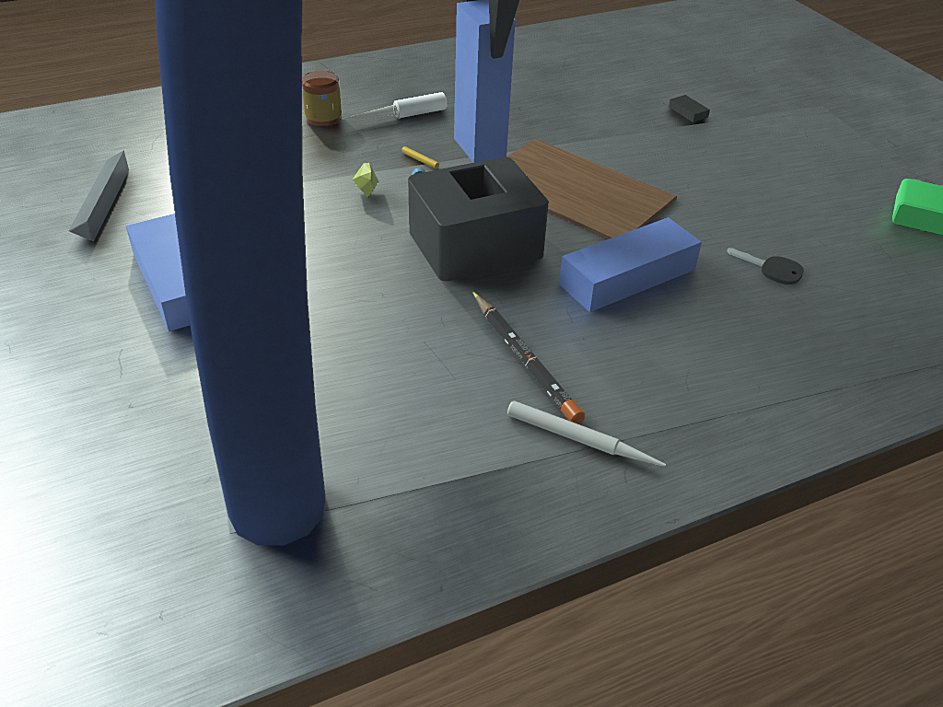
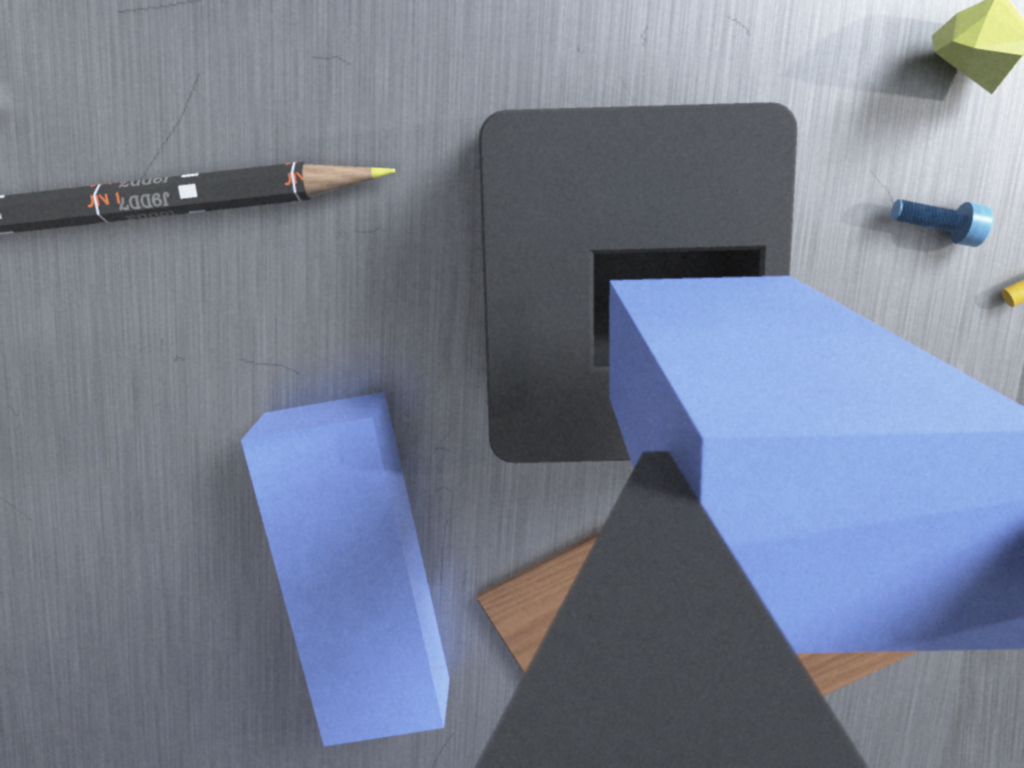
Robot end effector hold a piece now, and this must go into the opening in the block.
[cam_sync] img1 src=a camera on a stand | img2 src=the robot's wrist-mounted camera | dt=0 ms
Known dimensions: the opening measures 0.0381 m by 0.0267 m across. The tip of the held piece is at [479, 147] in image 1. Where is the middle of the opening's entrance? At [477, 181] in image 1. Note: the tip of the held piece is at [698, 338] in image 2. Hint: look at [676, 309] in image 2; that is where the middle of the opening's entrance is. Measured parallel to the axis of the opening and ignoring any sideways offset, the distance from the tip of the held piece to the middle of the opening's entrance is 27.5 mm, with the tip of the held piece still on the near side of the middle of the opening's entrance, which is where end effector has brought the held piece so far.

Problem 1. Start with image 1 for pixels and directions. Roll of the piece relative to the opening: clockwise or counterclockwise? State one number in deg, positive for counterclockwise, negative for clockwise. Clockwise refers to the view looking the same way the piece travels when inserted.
0
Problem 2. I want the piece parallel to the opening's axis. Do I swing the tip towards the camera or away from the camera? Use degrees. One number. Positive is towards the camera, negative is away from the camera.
0
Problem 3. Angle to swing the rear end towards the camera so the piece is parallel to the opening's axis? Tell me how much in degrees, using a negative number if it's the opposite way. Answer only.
0
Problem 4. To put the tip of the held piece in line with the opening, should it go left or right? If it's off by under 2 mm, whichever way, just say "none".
none
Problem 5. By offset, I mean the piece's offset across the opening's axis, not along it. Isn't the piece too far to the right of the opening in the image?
Yes
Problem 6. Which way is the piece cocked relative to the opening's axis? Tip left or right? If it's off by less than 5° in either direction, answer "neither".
neither
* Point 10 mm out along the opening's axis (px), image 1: [478, 169]
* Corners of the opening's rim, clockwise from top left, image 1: [450, 172], [484, 165], [505, 191], [471, 198]
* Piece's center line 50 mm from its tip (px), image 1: [482, 80]
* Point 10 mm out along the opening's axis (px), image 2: [684, 318]
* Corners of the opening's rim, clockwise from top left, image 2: [593, 254], [761, 249], [756, 363], [594, 367]
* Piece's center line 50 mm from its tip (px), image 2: [760, 412]
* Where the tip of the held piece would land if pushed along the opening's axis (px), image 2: [675, 312]
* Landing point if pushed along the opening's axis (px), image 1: [478, 181]
